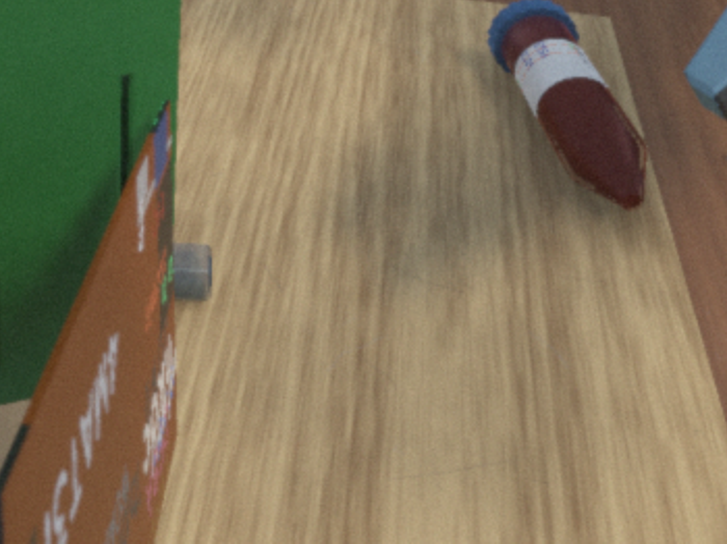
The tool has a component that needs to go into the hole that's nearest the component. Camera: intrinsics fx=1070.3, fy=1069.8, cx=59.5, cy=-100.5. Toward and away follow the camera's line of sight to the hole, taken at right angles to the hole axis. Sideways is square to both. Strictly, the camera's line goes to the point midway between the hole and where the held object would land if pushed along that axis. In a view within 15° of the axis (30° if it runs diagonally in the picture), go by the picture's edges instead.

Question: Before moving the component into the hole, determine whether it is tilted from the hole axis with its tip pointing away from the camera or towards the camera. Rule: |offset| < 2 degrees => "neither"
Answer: away
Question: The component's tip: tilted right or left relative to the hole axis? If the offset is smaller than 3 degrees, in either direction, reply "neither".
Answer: right
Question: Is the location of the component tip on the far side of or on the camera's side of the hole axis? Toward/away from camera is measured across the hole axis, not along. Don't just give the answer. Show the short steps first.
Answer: Tip at (171, 270), hole at (124, 219)
Gap along the axis ≈ 15.3 mm
Pushed straight in, it lands at (140, 207)
Its miss has a component of 3.8 px towards the camera
Scale that way ≈ 4.69 px/mm
Offset = 3.8 / 4.69 = 0.8 mm
So: camera's side
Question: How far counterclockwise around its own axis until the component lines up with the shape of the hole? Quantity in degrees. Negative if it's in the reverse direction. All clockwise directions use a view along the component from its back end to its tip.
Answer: -1
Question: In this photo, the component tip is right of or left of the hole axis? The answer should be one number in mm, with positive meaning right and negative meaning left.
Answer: 3.1
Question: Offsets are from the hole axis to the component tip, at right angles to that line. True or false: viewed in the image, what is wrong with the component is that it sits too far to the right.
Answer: True
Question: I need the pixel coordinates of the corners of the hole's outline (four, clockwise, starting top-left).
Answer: (122, 83), (130, 82), (126, 340), (119, 342)
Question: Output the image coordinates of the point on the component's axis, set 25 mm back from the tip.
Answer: (144, 363)
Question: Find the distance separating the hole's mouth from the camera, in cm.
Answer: 18.4 cm
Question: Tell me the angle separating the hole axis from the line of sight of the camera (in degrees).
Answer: 42
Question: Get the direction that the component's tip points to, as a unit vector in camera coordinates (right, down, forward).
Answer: [0.24, -0.15, 0.96]
